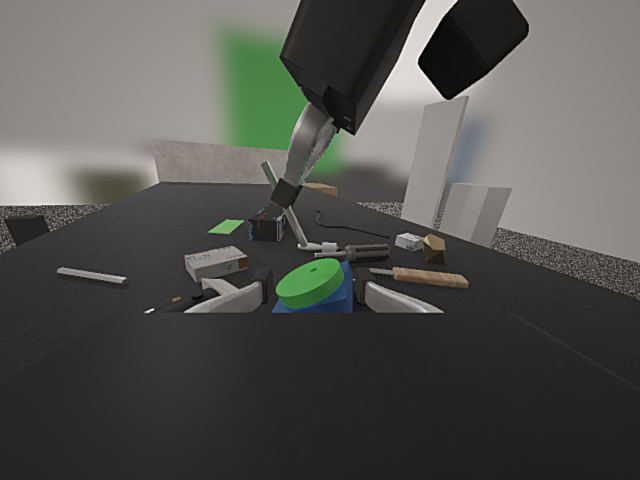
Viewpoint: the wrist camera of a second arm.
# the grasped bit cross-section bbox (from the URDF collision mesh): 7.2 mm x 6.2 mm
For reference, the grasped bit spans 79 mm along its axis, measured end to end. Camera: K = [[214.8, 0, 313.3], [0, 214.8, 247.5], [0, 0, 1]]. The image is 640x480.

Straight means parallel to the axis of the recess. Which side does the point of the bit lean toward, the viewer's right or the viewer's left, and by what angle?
The viewer's right, 1.5°
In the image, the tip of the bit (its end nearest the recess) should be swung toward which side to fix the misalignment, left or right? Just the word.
left
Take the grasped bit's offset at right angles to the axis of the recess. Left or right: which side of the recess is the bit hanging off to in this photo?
right
